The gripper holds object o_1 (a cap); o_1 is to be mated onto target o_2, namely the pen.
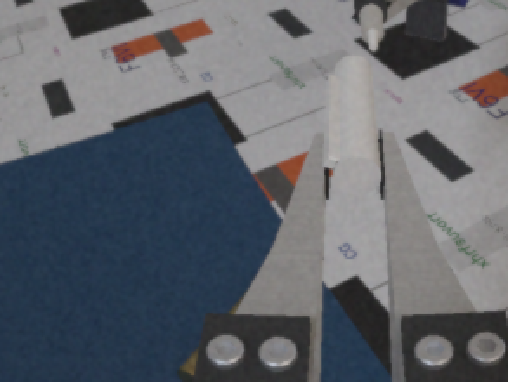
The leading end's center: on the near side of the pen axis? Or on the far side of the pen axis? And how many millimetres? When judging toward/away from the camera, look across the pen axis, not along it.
7.0 mm to the far side

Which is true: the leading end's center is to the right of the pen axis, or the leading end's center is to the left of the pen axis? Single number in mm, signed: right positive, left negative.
-5.9

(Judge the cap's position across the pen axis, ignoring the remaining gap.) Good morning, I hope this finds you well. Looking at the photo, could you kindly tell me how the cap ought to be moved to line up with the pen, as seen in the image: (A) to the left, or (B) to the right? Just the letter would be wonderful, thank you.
B

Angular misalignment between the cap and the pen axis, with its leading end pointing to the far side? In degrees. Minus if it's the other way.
3

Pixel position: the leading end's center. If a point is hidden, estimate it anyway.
(353, 71)

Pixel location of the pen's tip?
(373, 47)

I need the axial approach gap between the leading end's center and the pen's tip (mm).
0.4

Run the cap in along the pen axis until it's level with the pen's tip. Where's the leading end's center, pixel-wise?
(353, 70)

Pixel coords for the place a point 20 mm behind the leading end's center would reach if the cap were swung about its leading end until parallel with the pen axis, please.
(353, 111)
